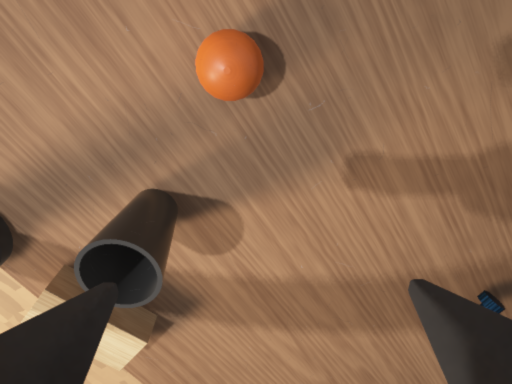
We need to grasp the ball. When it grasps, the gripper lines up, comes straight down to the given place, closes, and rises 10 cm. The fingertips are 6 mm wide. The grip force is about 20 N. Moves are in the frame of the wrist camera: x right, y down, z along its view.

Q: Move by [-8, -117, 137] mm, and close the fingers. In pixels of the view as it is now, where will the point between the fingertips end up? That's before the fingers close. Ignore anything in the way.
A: [247, 69]

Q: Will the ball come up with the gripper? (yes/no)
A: yes

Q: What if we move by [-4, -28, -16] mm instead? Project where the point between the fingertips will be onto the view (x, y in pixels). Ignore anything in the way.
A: [248, 200]
